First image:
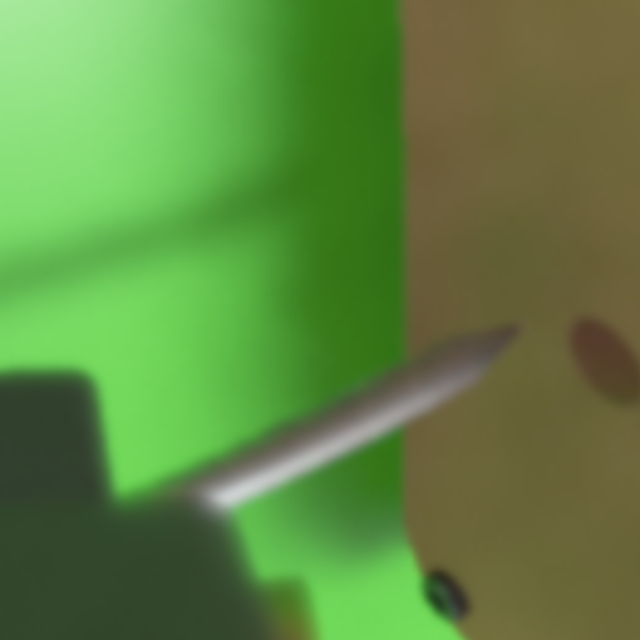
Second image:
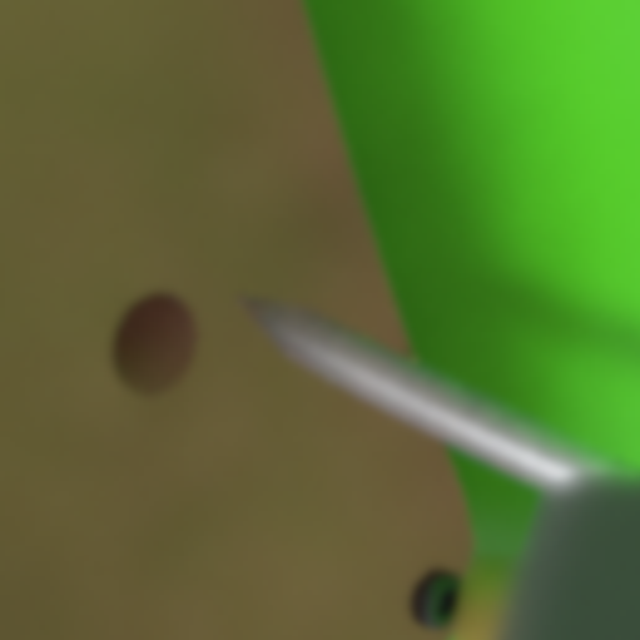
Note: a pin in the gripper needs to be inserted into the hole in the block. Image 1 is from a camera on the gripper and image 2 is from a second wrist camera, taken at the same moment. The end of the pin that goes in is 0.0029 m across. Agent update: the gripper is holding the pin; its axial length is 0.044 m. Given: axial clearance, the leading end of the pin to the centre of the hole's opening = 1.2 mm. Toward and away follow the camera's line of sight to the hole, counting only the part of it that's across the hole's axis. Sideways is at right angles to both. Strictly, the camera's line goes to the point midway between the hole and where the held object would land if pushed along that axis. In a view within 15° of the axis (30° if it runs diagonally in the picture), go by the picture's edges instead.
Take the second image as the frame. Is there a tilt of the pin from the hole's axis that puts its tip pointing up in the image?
Yes

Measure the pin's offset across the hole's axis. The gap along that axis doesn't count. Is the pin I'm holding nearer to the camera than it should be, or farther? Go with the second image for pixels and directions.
It's farther than it should be.

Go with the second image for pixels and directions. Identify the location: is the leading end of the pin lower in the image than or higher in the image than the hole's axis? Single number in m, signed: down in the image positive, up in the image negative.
-0.0041

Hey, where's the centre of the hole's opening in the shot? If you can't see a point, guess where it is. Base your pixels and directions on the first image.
[606, 363]

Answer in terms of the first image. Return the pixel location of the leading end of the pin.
[521, 326]

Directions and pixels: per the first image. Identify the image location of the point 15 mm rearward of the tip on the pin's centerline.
[286, 449]

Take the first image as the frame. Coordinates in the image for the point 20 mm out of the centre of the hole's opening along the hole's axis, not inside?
[263, 572]

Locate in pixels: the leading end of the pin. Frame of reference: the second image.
[239, 297]

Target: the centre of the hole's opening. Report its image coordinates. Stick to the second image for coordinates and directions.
[155, 344]

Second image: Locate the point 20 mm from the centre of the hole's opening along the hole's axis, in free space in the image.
[484, 464]

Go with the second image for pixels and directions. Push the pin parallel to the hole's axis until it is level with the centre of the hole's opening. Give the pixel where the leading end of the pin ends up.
[222, 291]

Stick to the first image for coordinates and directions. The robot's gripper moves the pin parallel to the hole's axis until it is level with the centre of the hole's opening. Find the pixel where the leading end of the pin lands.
[538, 314]

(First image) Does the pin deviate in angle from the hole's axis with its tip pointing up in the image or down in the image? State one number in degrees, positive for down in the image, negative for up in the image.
2

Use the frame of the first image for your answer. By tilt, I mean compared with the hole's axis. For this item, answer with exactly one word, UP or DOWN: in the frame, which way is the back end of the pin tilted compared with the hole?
UP
